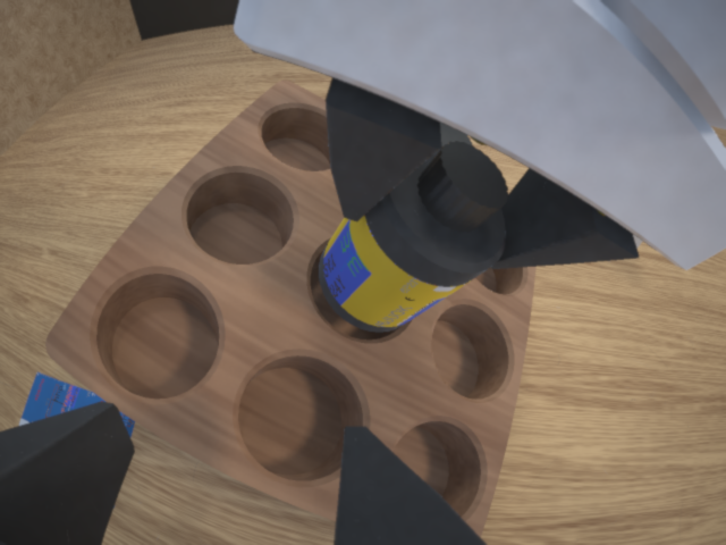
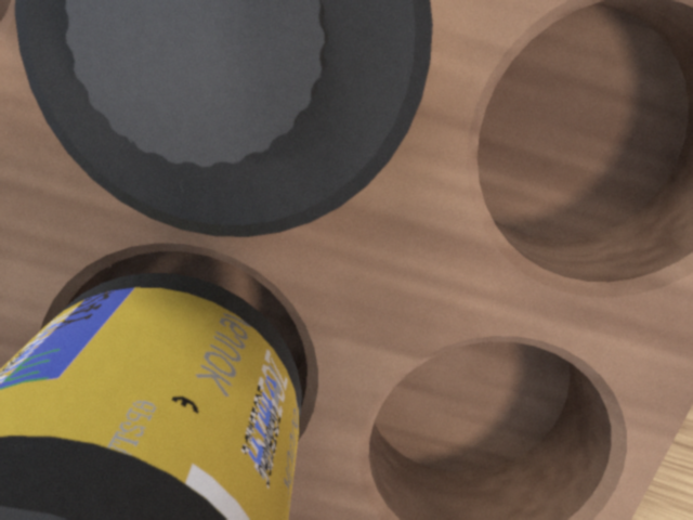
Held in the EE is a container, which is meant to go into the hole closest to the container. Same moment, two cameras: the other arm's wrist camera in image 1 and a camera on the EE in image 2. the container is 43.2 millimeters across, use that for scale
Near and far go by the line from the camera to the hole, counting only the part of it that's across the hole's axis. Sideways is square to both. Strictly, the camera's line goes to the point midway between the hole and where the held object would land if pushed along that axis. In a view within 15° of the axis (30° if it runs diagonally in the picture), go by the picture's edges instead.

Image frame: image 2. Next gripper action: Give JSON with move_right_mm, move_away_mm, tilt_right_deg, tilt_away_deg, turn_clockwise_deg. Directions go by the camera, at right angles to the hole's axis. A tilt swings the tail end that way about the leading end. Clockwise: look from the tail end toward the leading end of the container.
{"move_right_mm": -0.1, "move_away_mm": 0.1, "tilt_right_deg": 0, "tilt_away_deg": 0, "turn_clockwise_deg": 0}
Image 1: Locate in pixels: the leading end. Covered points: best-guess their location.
(370, 280)
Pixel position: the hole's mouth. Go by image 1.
(365, 285)
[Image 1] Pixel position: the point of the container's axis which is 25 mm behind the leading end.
(399, 250)
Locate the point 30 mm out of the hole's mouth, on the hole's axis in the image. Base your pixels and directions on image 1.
(399, 250)
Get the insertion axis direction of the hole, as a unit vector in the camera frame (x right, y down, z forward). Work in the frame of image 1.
[-0.38, 0.42, 0.83]
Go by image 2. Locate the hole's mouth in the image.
(178, 376)
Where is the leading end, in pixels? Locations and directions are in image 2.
(172, 391)
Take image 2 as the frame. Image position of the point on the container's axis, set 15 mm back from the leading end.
(145, 444)
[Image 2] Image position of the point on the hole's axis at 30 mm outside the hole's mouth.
(121, 491)
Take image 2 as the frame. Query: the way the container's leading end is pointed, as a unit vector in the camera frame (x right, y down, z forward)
[0.00, -0.32, 0.95]
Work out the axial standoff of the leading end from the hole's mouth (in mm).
4.8 mm
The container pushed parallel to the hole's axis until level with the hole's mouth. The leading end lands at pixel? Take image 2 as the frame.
(179, 376)
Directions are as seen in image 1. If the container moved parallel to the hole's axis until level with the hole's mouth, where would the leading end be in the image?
(365, 285)
